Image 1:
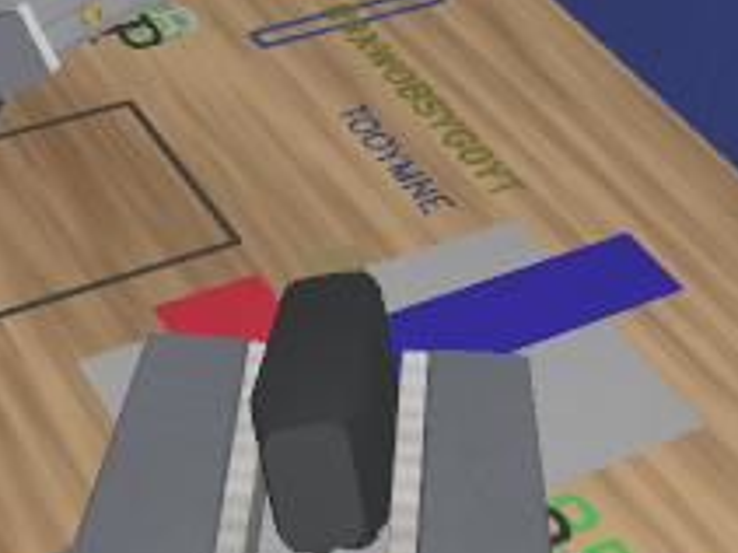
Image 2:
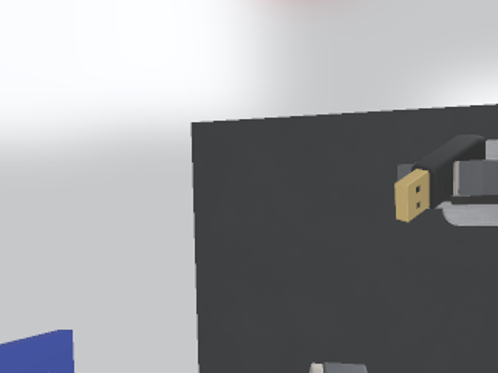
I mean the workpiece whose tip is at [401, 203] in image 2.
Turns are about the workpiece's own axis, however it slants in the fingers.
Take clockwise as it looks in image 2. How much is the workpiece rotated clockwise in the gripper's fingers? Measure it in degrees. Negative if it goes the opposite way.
13.5
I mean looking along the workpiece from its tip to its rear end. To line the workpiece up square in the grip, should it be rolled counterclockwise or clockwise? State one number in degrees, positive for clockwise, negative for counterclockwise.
-13.5
